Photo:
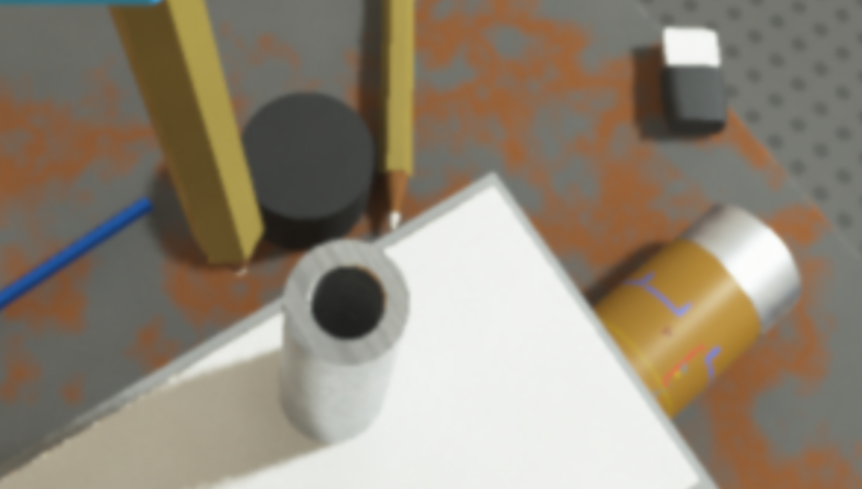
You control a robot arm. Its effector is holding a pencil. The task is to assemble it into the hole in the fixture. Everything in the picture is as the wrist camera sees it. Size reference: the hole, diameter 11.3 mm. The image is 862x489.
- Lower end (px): (240, 271)
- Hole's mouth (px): (347, 301)
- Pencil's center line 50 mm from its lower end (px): (193, 124)
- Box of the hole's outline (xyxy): [310, 265, 384, 338]
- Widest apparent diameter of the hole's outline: 75 px
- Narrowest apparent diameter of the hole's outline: 73 px
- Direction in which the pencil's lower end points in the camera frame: [0.00, 0.57, 0.82]
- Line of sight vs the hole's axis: 19°
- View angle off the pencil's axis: 20°
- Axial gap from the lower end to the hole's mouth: 10.4 mm
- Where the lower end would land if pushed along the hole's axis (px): (240, 295)
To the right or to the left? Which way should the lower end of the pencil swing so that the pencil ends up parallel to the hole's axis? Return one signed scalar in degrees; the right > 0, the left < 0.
-6
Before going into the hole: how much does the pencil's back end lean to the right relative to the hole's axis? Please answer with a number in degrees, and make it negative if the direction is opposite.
-6
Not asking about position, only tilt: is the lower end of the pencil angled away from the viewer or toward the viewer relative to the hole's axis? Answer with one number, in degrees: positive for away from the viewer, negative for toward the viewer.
0
